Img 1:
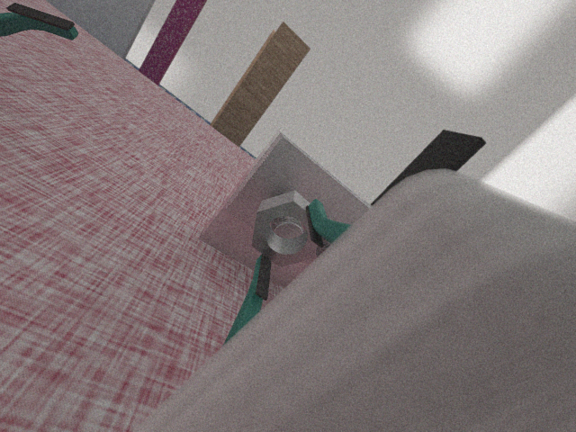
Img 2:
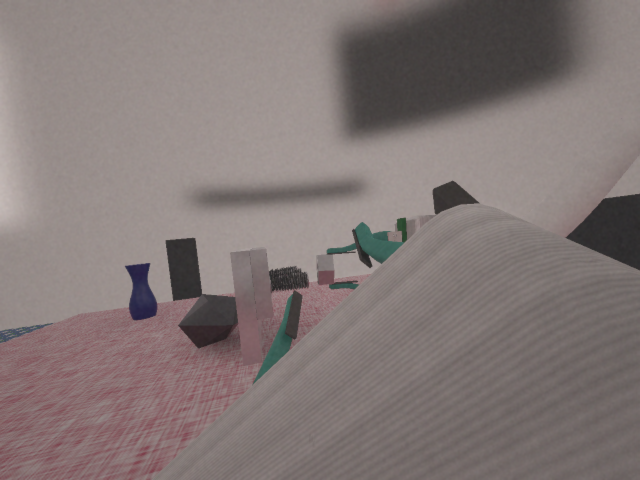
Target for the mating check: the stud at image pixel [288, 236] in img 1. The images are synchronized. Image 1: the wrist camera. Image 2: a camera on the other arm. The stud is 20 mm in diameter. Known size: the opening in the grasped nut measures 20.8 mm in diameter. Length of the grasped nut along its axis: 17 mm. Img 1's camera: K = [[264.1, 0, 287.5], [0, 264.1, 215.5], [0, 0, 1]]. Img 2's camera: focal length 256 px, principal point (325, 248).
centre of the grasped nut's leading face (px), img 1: (288, 221)
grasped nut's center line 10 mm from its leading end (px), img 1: (287, 229)
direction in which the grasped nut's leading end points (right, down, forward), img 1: [0.06, -0.38, 0.92]
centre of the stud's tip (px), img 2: (307, 279)
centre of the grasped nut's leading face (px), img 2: (317, 269)
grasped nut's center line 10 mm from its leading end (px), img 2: (326, 269)
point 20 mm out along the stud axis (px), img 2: (324, 277)
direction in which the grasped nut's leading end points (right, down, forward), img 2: [-1.00, 0.05, -0.09]
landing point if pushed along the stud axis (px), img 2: (308, 270)
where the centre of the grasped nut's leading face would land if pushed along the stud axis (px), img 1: (286, 213)
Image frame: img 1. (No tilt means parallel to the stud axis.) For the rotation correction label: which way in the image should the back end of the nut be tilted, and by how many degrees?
Right, 9°
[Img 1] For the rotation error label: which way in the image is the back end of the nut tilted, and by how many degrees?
Left, 9°
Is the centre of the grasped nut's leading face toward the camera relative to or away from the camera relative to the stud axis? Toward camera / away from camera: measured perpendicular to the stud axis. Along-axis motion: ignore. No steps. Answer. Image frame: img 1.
toward
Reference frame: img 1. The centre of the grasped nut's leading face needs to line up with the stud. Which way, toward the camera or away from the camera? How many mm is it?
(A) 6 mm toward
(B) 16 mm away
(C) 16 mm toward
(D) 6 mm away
B
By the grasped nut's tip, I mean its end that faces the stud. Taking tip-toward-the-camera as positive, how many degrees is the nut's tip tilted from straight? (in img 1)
-5 degrees
